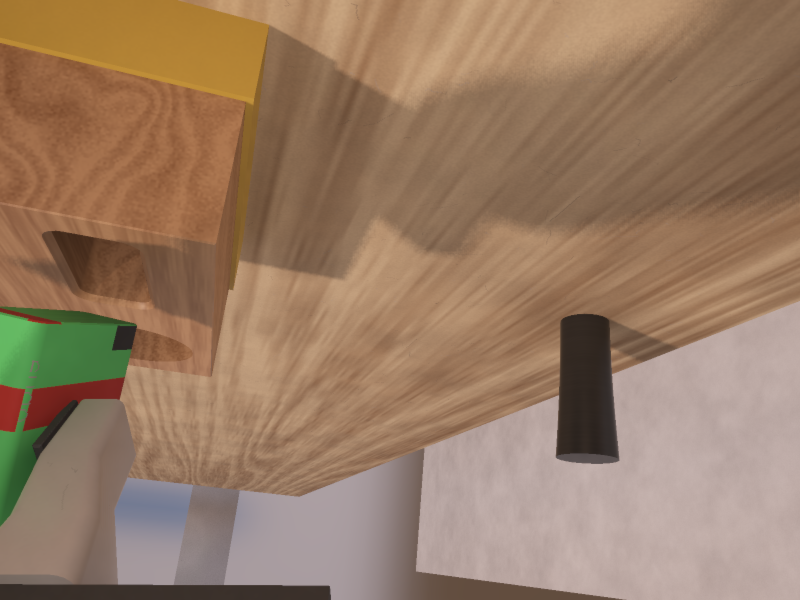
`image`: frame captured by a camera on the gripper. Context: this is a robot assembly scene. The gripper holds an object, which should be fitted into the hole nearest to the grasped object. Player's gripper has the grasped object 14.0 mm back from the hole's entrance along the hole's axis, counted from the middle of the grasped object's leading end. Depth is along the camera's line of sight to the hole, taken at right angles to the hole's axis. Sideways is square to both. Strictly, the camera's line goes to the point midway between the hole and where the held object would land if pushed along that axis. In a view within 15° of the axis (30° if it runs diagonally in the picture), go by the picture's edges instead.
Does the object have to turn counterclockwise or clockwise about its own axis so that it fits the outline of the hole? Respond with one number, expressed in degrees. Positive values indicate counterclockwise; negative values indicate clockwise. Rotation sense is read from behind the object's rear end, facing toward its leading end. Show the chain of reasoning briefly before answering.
Across its leading end, its midline runs from [31, 307] to [98, 323]
Matched to the hole, that would run from [25, 307] to [102, 323]
So it's rolled about 17° counterclockwise
Final answer: -17
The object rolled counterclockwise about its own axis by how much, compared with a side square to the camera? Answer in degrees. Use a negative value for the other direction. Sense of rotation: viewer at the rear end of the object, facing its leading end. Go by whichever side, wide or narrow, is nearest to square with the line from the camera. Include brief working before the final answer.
Across its leading end, its midline runs from [31, 307] to [98, 323]
Square to the camera, that would run from [23, 308] to [103, 322]
So it's rolled about 31° counterclockwise
Final answer: 31
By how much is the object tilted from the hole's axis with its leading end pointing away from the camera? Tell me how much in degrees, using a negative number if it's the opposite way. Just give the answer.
-21
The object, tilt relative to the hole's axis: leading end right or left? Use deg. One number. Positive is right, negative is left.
-2
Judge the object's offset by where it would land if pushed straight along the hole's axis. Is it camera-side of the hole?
Yes.
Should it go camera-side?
No.
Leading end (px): [64, 315]
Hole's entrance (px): [104, 275]
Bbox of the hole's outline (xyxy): [45, 231, 150, 309]
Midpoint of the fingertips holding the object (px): [33, 430]
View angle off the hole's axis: 71 degrees
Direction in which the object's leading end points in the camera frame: [0.22, -0.98, 0.03]
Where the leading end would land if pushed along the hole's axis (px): [83, 251]
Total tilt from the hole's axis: 21 degrees
